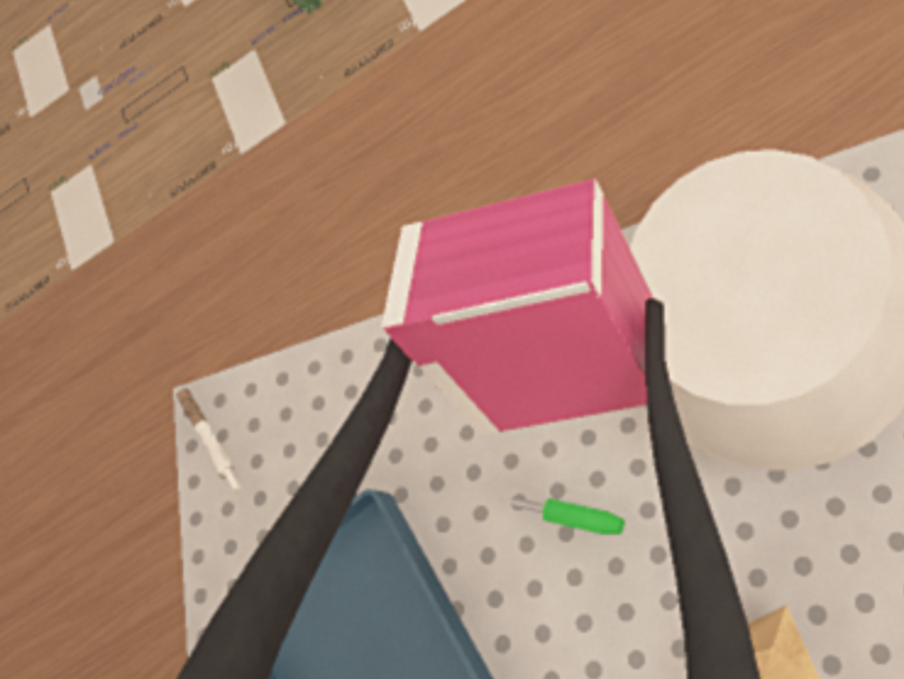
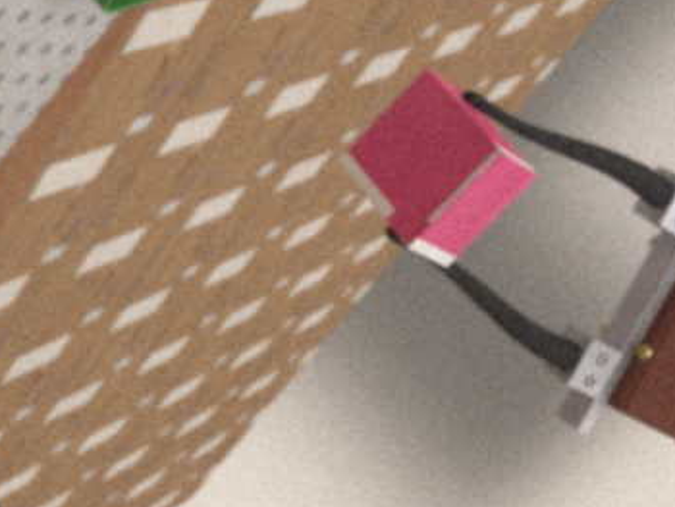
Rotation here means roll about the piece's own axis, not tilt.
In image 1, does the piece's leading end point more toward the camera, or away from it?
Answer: away
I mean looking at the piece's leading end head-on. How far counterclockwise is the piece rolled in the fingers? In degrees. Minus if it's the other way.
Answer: -18
